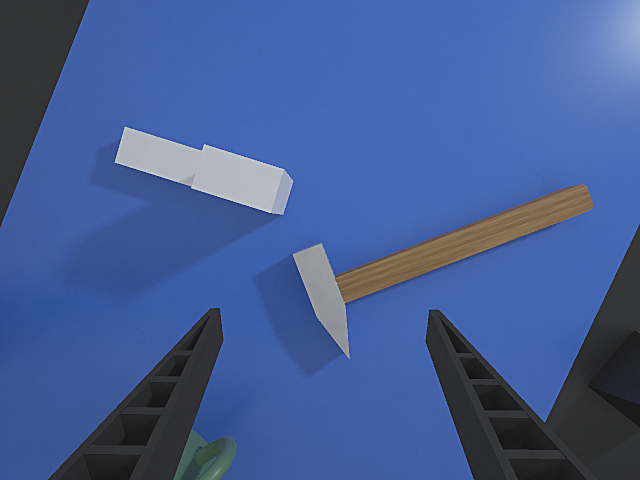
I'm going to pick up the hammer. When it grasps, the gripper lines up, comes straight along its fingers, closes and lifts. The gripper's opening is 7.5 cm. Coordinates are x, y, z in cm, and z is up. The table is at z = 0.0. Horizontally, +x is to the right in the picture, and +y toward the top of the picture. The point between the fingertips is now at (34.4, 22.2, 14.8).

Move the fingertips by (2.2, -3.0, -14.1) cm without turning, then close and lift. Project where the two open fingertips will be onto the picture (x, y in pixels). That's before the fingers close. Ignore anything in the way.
(302, 315) and (407, 316)

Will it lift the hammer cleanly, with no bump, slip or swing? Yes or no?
Yes
